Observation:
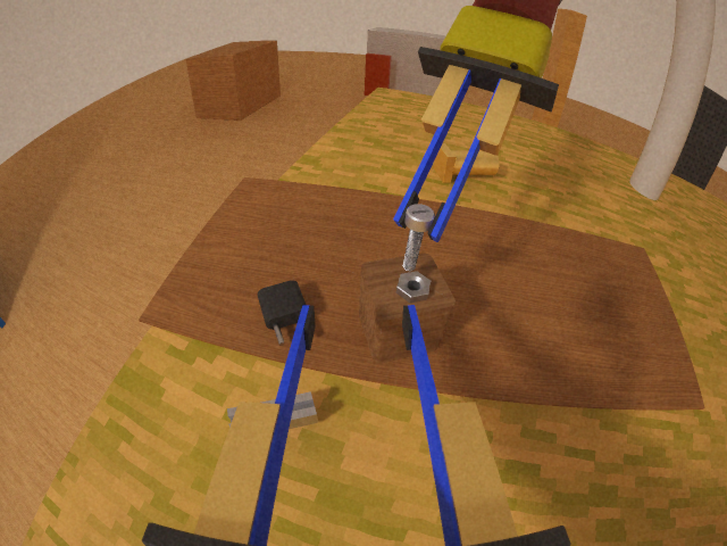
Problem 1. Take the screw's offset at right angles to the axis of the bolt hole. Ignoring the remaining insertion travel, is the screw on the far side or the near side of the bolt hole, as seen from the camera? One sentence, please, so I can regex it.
It is on the far side.

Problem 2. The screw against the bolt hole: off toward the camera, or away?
away

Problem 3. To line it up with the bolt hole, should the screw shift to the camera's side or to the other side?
the camera's side

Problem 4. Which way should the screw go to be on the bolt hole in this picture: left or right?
right

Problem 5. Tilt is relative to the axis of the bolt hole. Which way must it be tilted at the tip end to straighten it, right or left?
right

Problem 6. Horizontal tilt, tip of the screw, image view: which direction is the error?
Left

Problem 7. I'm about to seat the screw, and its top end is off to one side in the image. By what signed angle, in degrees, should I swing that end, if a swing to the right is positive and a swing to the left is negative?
-1.6°
